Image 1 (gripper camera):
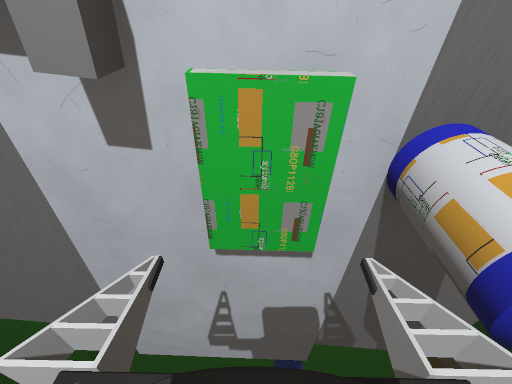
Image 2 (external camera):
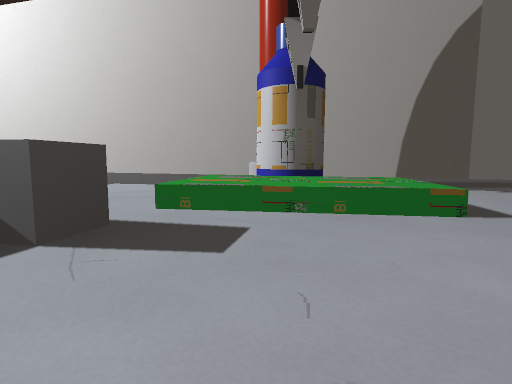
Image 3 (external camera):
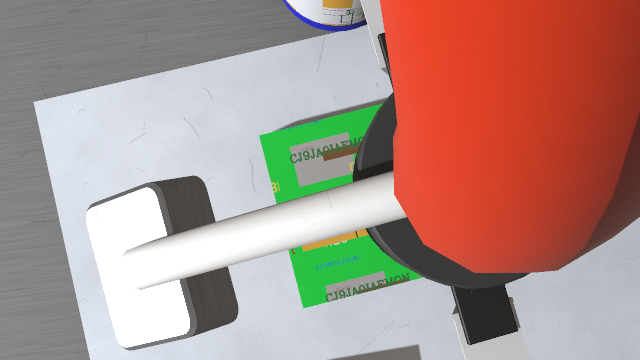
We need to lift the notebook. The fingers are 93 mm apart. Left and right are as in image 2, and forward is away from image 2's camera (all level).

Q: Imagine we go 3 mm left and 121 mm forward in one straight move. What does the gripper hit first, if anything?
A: The bottle
